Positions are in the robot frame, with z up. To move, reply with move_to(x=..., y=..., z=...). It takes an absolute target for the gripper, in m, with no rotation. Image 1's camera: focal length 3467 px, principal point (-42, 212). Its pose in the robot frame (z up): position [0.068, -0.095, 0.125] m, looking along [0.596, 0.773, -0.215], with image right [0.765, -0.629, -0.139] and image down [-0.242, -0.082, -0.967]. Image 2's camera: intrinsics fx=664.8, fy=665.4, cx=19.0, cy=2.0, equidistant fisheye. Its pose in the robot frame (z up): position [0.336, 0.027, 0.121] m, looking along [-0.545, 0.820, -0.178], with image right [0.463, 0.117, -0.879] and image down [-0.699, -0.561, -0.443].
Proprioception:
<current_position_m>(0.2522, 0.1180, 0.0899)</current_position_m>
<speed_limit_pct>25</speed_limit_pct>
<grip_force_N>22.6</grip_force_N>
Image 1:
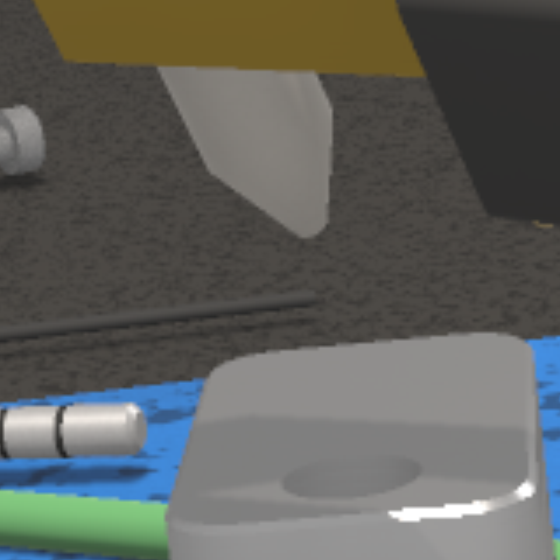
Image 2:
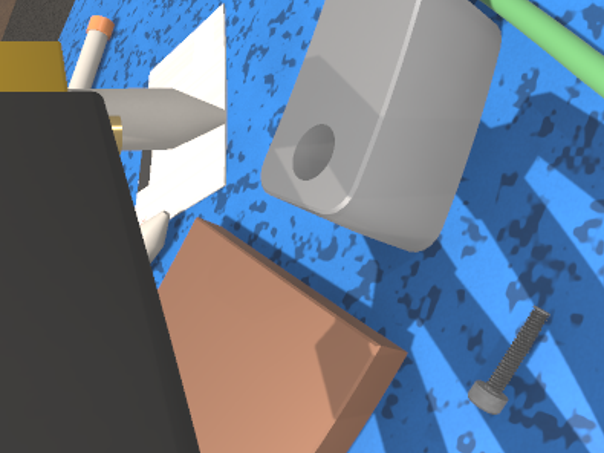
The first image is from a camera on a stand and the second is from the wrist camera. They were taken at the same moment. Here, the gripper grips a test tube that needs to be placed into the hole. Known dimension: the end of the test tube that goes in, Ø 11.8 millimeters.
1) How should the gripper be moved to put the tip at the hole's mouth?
move_to(x=0.2539, y=0.1185, z=0.0663)

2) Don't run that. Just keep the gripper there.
move_to(x=0.2522, y=0.1180, z=0.0899)
